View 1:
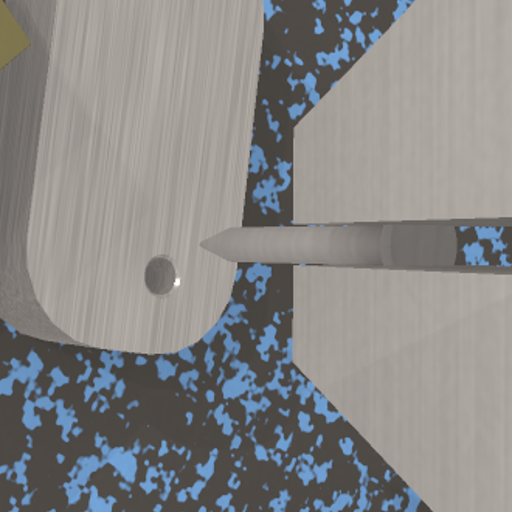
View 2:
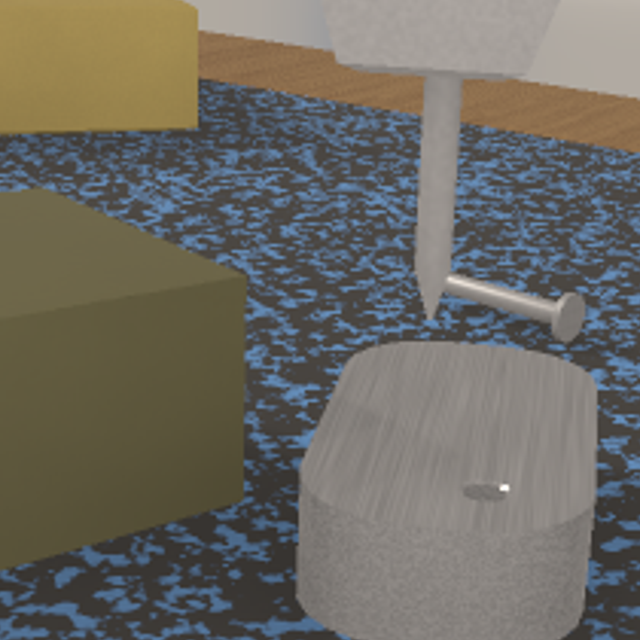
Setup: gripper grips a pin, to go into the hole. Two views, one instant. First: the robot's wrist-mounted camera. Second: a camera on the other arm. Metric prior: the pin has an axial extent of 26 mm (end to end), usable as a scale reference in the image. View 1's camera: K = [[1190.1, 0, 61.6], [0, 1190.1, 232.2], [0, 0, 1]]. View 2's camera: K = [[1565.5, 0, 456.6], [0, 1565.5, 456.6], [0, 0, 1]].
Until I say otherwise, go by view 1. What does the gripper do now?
Move the pin 3.1 mm down in the image and 5.5 mm away from the camera. Then push it straight in.
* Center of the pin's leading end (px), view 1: (201, 244)
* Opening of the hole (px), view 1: (162, 276)
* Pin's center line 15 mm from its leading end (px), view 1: (315, 245)
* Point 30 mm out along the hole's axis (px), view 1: (377, 286)
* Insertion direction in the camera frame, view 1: [-0.50, 0.01, 0.86]
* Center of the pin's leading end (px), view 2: (429, 319)
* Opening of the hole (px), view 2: (485, 490)
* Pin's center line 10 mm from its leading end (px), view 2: (436, 201)
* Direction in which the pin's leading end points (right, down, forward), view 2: [-0.06, 0.92, 0.39]
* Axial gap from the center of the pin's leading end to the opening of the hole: 13.8 mm
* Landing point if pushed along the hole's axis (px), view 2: (420, 472)
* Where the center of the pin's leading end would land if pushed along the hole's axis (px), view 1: (117, 244)
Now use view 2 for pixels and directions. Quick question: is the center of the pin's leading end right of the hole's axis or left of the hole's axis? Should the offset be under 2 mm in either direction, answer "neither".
Left
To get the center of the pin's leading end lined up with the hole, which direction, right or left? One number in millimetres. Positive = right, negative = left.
+5.7
